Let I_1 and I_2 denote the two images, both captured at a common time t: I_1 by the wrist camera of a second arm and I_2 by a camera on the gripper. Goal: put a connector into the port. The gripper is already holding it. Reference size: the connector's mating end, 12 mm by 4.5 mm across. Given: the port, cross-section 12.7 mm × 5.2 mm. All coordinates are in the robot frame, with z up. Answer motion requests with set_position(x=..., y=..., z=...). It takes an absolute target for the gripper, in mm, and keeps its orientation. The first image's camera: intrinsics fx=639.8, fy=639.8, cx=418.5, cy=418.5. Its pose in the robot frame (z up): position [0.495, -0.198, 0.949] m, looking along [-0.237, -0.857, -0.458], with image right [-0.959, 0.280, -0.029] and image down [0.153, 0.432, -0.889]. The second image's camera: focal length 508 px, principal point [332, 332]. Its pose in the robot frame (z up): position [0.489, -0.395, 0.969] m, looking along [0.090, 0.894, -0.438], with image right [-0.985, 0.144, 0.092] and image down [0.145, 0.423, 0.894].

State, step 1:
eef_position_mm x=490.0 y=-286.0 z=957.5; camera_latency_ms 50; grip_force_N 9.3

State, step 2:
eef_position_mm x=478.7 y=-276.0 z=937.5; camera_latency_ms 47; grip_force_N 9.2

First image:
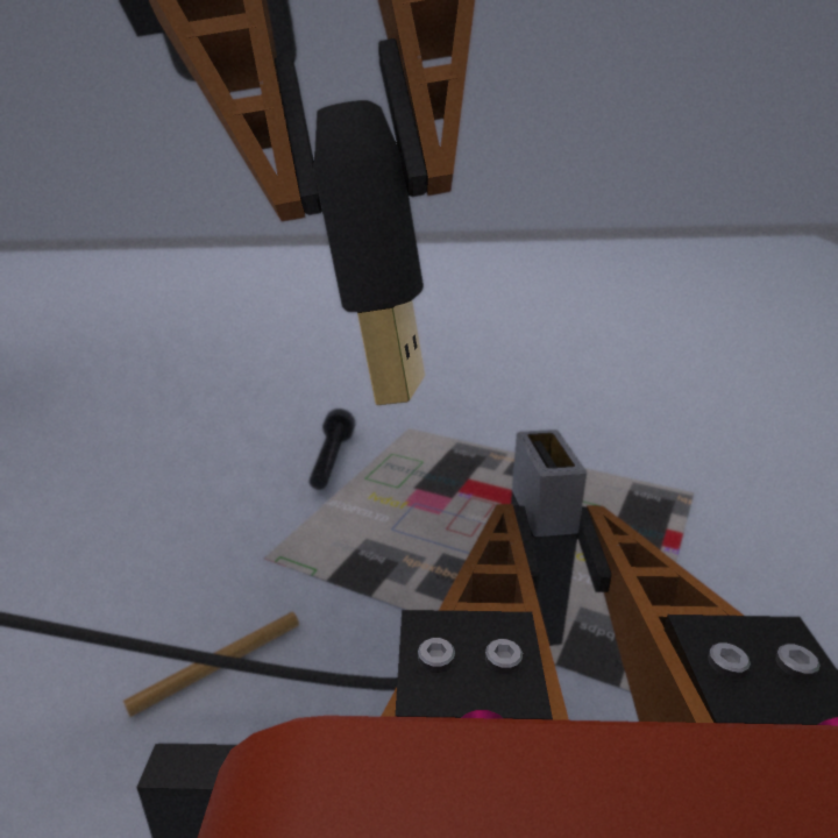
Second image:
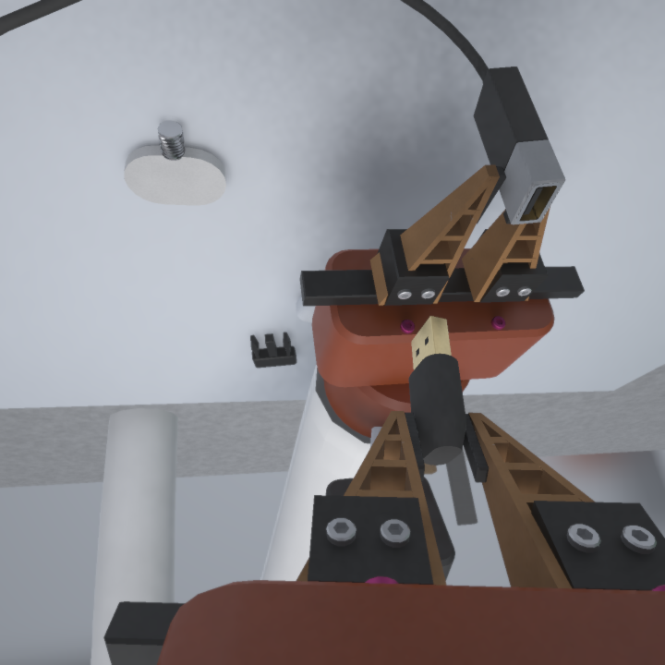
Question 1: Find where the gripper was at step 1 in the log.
x=490.0 y=-286.0 z=957.5
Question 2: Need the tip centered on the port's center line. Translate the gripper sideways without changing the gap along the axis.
set_position(x=447.3, y=-290.8, z=936.5)
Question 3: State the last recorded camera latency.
47 ms
